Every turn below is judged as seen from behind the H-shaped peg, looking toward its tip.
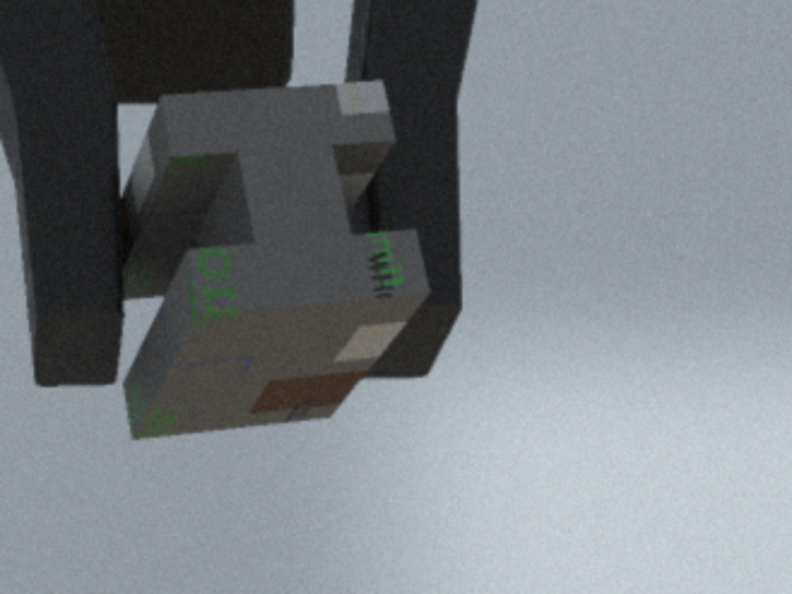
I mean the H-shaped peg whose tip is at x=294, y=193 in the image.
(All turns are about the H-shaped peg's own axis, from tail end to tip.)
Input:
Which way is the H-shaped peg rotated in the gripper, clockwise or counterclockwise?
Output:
Clockwise
